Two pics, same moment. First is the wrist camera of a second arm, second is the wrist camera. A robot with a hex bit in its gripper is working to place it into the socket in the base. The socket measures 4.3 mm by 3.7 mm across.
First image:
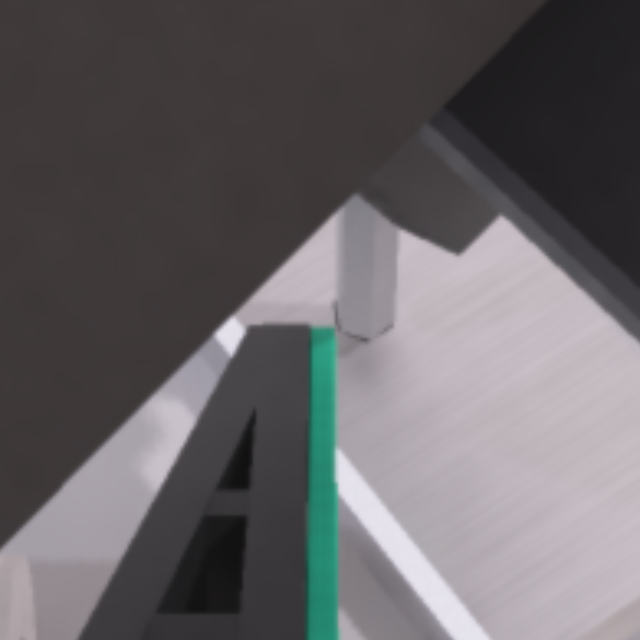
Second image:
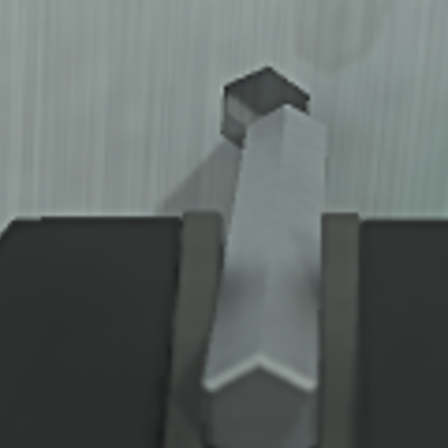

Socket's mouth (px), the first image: (363, 313)
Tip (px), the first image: (365, 314)
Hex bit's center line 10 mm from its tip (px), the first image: (367, 233)
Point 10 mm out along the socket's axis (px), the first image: (367, 231)
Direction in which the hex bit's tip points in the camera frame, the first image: [0.02, 0.49, 0.87]
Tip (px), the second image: (287, 147)
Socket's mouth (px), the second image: (264, 114)
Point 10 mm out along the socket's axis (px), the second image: (255, 169)
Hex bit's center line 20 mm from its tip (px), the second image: (273, 289)
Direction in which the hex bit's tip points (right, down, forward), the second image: [-0.08, -0.42, 0.90]
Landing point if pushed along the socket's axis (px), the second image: (289, 135)
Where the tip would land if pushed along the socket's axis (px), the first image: (364, 332)
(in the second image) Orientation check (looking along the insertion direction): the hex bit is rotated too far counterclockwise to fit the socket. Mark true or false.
True
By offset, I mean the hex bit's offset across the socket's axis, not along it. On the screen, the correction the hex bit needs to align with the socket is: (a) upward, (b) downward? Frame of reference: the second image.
(a) upward
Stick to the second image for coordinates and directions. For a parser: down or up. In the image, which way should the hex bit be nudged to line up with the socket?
up
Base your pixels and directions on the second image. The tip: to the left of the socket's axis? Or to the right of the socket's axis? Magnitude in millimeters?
1.0 mm right
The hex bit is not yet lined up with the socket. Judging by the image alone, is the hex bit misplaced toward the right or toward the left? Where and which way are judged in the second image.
Toward the right
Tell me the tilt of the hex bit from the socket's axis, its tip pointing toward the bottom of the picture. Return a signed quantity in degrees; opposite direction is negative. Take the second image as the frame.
-1
